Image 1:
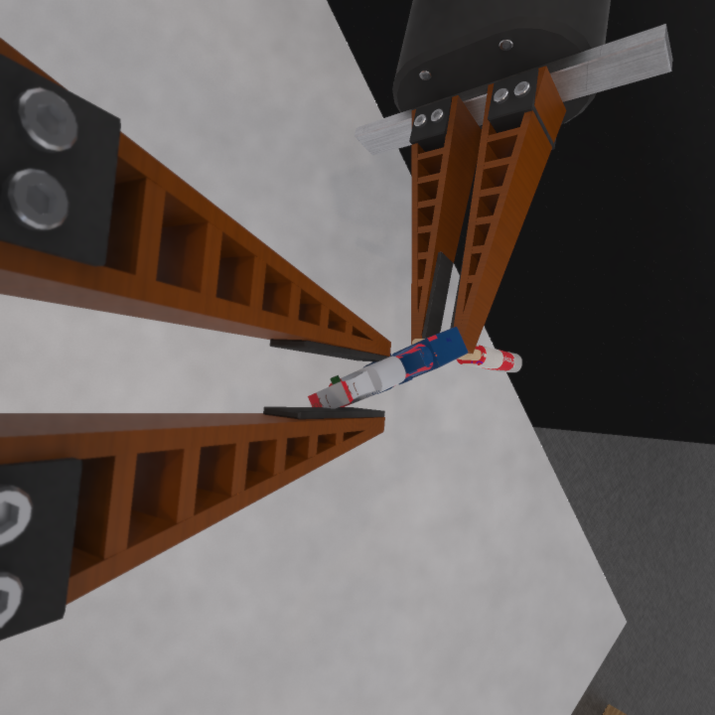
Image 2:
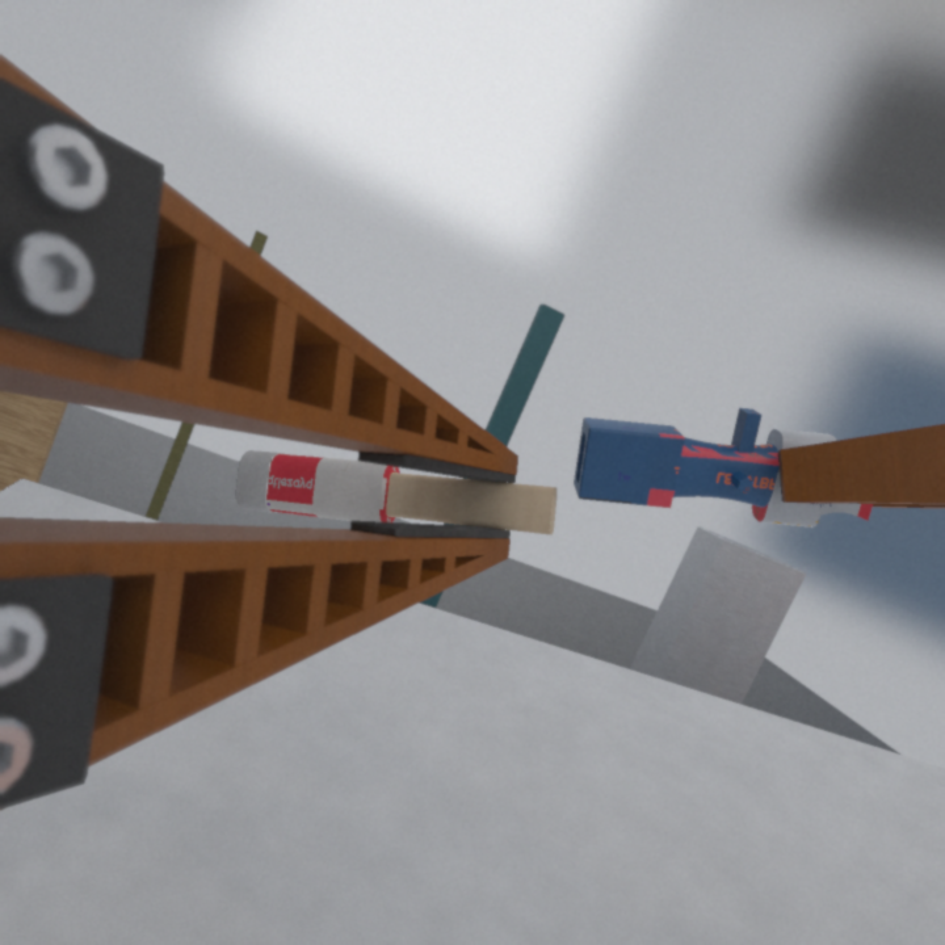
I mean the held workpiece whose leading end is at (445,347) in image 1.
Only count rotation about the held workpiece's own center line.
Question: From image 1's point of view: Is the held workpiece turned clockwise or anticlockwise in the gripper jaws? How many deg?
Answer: 21° anticlockwise
